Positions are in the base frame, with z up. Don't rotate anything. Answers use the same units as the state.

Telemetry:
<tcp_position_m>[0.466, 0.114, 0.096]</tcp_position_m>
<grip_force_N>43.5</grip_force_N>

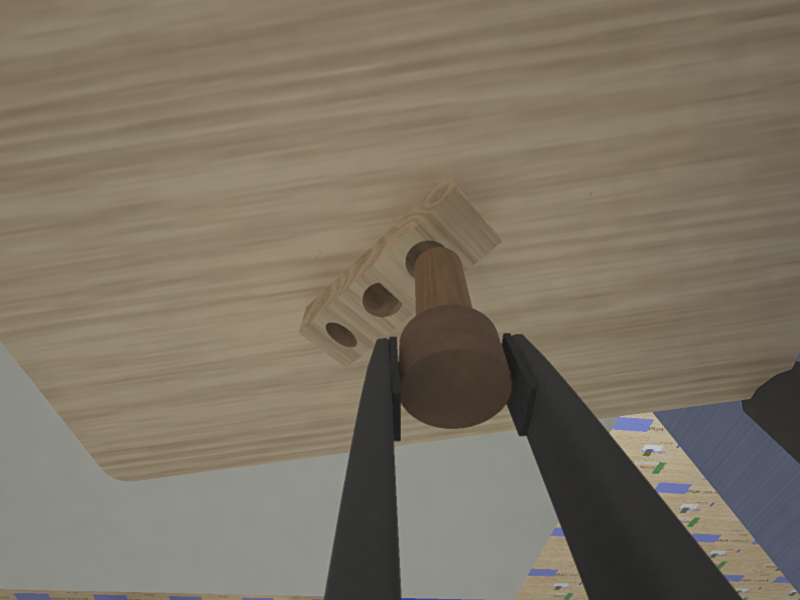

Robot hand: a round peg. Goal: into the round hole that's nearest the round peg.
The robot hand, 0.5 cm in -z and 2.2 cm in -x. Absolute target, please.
[0.444, 0.114, 0.091]
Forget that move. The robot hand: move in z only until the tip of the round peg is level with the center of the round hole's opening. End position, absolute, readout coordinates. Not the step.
[0.466, 0.114, 0.079]
